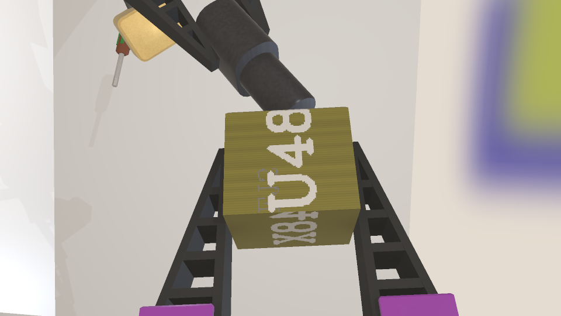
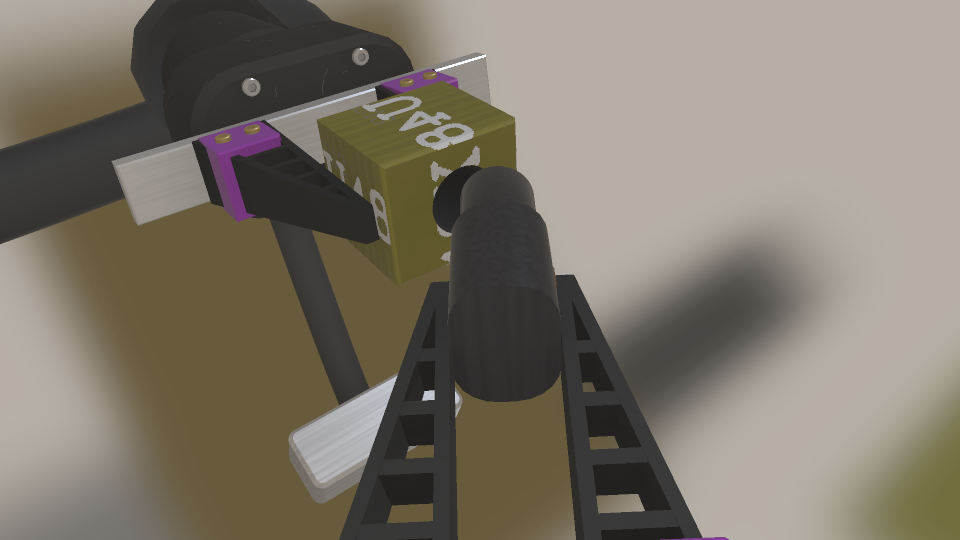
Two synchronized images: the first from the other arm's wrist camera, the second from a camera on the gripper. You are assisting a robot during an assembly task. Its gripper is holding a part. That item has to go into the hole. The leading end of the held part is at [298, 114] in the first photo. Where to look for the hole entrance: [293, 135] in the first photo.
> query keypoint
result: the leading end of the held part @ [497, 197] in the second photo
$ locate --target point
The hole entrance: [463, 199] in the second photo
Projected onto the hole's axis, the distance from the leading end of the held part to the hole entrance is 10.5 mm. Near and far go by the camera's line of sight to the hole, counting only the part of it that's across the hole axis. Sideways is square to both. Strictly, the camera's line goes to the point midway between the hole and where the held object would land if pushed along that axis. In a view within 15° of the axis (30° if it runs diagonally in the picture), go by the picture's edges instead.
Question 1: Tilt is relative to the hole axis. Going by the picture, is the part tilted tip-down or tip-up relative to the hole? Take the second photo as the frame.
tip-up
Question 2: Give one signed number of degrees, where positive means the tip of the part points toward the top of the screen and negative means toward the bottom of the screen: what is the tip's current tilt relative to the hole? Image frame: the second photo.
24
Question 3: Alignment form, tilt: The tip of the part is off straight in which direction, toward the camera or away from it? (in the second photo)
The tip is off straight by 25° away from the camera.
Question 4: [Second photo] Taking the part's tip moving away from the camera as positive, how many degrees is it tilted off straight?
25°
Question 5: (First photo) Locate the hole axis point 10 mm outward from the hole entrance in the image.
[291, 108]
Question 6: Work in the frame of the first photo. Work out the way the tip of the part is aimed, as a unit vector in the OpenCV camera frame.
[0.59, 0.71, -0.39]
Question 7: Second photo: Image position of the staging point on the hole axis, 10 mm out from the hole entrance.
[489, 217]
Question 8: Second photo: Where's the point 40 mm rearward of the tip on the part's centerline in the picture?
[503, 312]
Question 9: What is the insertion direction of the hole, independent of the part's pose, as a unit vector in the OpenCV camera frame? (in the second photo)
[-0.57, -0.44, 0.70]
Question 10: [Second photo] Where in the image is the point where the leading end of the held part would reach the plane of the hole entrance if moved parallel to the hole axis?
[469, 179]
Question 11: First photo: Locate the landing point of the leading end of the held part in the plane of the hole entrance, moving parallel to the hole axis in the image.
[299, 142]
